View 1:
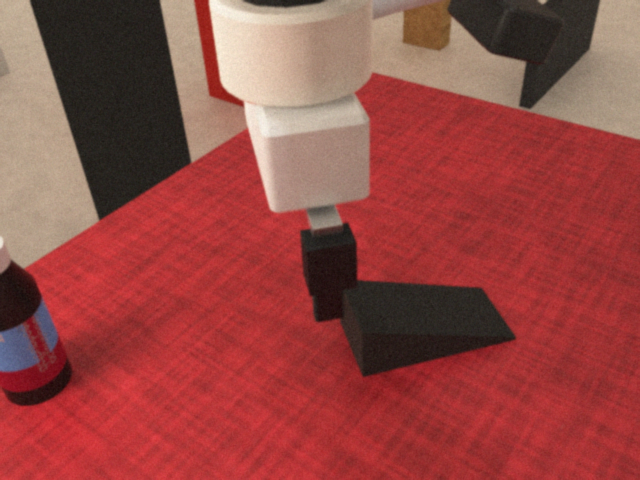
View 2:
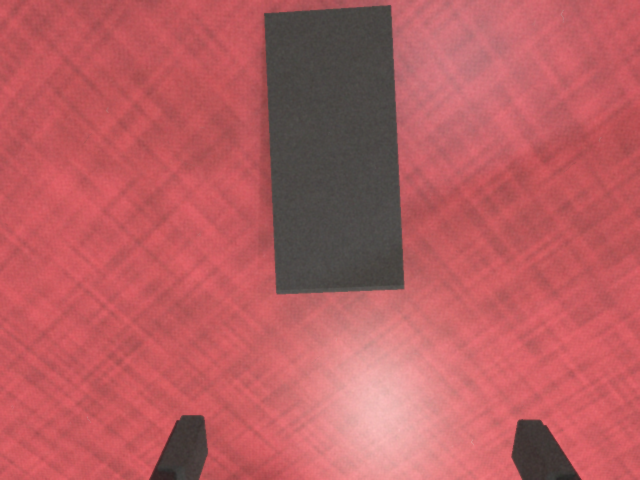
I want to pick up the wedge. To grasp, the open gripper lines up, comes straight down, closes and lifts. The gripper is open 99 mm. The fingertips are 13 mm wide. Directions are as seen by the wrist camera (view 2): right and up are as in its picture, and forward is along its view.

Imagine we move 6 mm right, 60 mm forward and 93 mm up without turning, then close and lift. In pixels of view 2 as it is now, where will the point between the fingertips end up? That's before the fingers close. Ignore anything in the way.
(360, 176)

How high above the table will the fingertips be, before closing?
9 mm

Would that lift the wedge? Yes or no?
Yes

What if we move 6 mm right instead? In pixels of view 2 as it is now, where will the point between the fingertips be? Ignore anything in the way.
(377, 436)

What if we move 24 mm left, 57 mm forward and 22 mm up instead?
(295, 332)

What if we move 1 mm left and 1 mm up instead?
(356, 432)

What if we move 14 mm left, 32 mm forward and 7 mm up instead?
(316, 383)

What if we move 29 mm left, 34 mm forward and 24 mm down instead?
(279, 458)

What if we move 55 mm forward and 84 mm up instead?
(348, 193)
